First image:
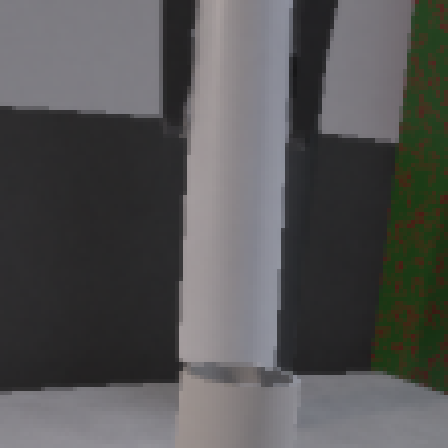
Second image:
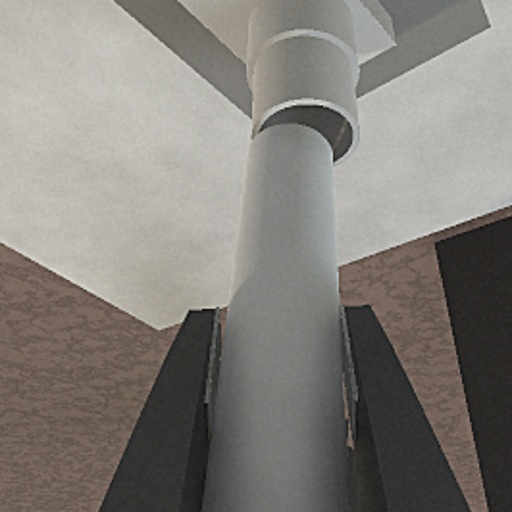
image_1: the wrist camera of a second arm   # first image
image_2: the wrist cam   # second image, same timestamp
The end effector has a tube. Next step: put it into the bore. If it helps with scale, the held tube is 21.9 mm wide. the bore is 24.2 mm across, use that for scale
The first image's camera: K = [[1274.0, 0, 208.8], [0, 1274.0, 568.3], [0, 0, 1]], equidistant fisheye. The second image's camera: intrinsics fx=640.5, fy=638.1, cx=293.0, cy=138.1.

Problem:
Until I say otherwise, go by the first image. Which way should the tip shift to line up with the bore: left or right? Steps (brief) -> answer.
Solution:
Tip at [226, 363], bore at [242, 373]
Gap along the axis ≈ 3.0 mm
Pushed straight in, it lands at [225, 376]
Its miss has a component of 16.3 px left
Scale that way ≈ 4.37 px/mm
Offset = 16.3 / 4.37 = 3.7 mm
Answer: Right
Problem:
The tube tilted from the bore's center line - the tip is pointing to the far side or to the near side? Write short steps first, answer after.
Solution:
If it were straight, the tube would be seen about 79° from end-on
It's seen about 89° from end-on
Its tail end leans 89 - 79 = 10° to the far side, so its tip points to the near side
Answer: Near side
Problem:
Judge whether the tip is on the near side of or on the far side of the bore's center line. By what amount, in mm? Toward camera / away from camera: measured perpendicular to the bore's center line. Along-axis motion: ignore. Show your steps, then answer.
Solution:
The first image: tip at [226, 363], bore at [242, 373]
The second image: tip at [289, 158], bore at [305, 138]
Let g be the gap along the axis, d the offset away from the first image's camera, and s the offset to the right in the first image
s ≈ -3.7 mm
In the first image it looks 2.1 mm out along the axis: 0.98 g + 0.2 d = 2.1
In the second image it looks 4.9 mm out along the axis: 0.73 g - 0.68 d + 0.09 s = 4.9
Solving: g = 3.0 mm, d = -4.4 mm
Answer: Near side, 4.4 mm
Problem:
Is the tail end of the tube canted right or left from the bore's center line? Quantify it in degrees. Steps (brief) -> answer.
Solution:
Tip at [226, 363]
50 mm back along its center line: [237, 144]
If it were straight, that would be at [249, 143]
The difference has a component of 12.2 px left
At about 4.49 px/mm, that's 12.2 / 4.49 = 2.7 mm
Its tail end leans asin(2.7 / 50) = 3° that way, so its tip points right
Answer: Left, 3°
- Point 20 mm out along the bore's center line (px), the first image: [251, 288]
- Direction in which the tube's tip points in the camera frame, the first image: [-0.05, 0.98, 0.18]
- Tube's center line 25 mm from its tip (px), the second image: [287, 227]
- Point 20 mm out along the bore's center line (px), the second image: [308, 200]
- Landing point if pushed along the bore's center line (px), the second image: [289, 149]
